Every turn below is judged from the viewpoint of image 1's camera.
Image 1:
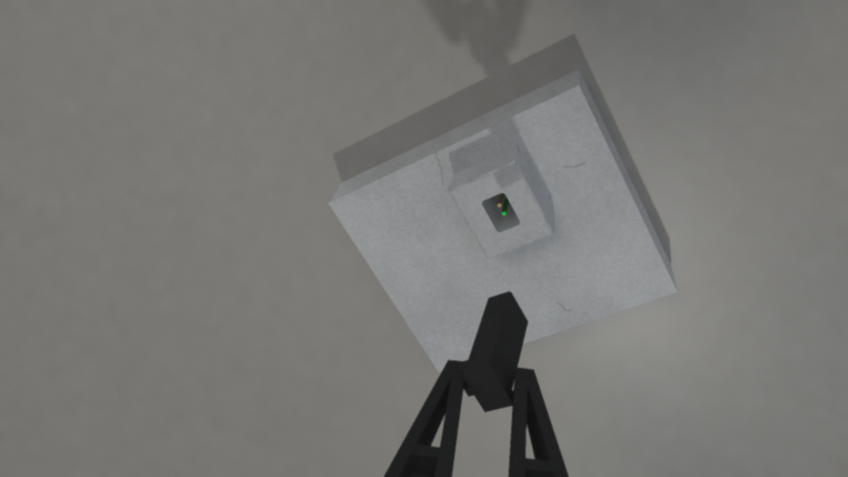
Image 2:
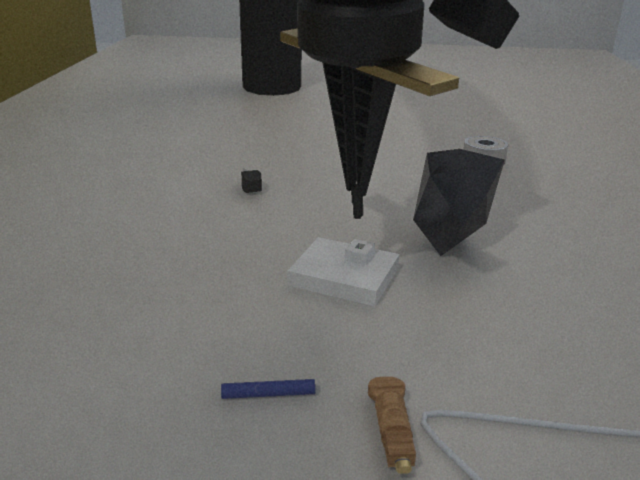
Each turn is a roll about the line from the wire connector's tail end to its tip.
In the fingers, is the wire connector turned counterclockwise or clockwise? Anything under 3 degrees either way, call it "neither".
counterclockwise
